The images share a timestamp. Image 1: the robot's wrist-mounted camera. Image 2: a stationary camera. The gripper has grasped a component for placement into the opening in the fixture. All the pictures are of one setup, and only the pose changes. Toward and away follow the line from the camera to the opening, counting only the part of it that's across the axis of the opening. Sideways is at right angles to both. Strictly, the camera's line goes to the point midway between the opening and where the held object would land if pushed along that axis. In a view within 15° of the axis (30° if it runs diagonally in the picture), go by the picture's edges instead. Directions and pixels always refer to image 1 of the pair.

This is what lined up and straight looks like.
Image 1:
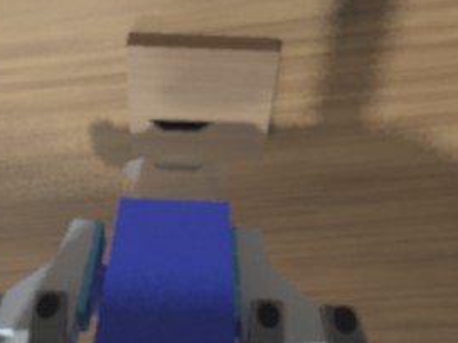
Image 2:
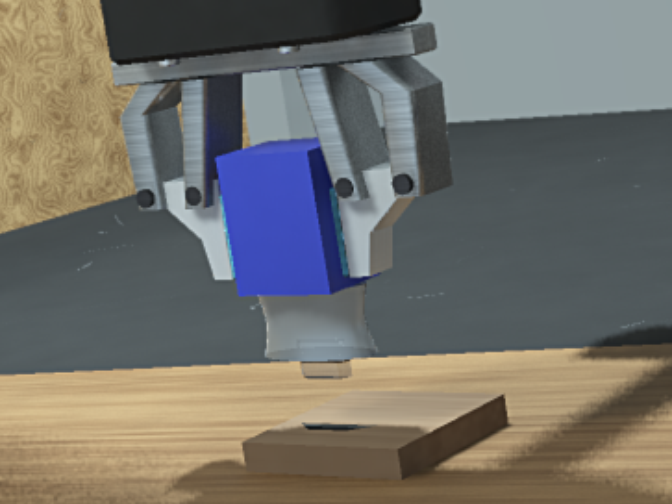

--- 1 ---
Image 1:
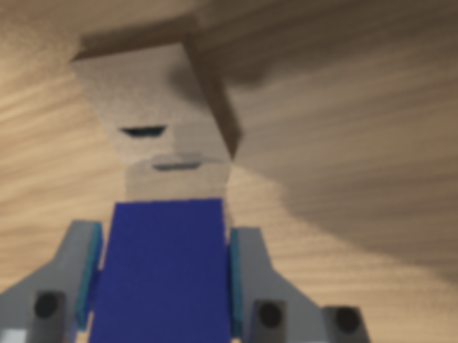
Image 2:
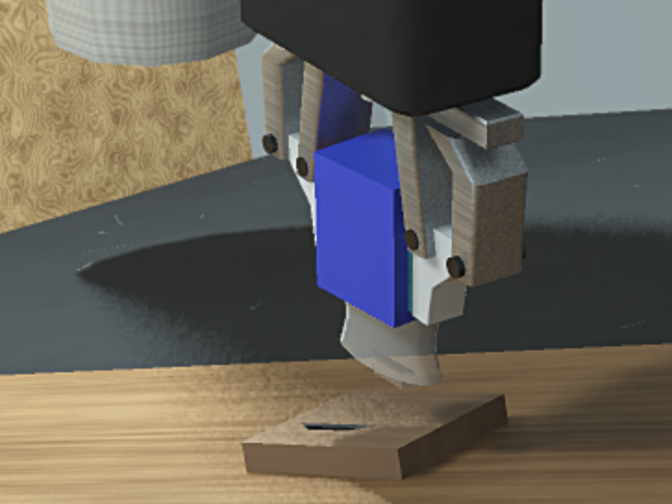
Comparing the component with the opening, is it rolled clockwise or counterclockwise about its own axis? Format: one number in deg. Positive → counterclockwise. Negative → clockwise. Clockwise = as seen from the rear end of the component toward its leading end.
-17

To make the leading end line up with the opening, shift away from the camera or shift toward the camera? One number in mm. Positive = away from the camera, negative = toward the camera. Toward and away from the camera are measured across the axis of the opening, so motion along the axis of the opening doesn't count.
+13

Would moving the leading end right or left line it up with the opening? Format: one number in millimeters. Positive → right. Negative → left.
-13

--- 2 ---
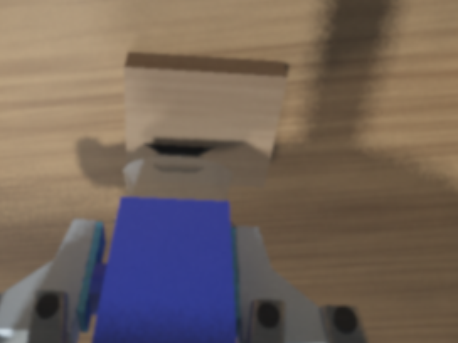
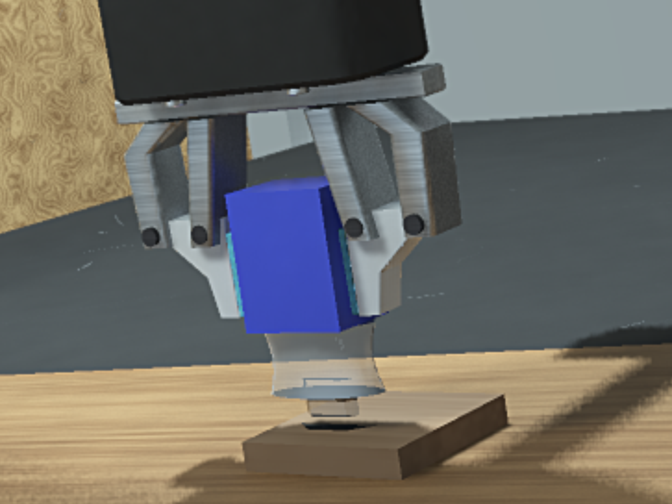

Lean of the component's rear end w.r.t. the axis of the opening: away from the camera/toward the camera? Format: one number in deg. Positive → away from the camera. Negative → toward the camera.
-1

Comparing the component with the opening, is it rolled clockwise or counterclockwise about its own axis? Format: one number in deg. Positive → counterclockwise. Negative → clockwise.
+2

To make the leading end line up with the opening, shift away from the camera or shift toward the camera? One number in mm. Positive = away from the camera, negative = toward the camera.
0

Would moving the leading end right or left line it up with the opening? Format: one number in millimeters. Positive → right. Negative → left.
0

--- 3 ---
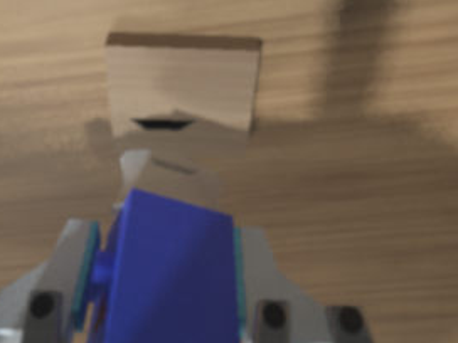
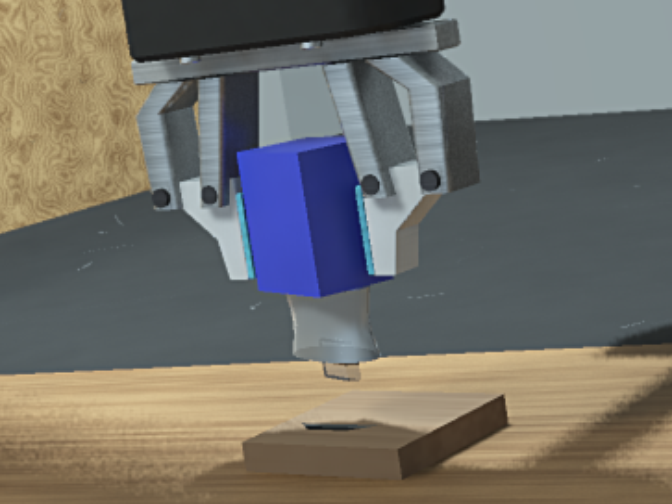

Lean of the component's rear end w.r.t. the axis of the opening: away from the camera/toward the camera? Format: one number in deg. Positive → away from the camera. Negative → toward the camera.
-1

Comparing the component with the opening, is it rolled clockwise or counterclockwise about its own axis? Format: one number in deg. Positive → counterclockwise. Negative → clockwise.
-21

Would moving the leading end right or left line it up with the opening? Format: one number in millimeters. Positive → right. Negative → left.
-4

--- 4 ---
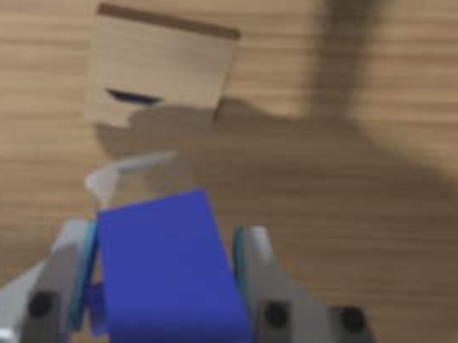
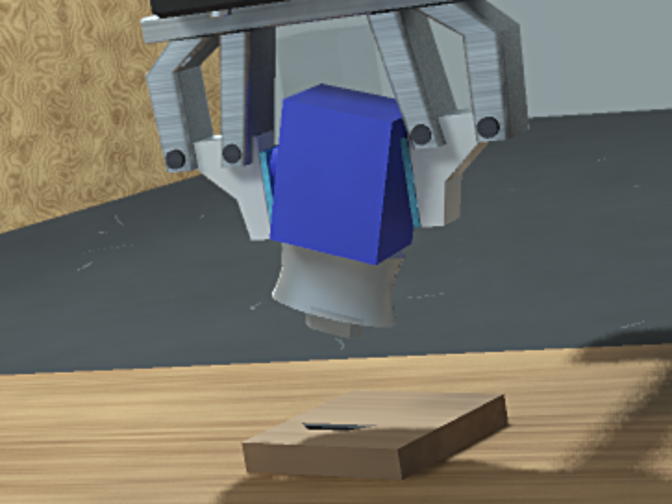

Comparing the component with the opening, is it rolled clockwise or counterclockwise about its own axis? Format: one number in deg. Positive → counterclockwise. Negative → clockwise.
+10

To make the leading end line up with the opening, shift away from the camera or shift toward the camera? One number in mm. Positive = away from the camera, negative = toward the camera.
0

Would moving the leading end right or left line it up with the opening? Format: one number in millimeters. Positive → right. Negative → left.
-4
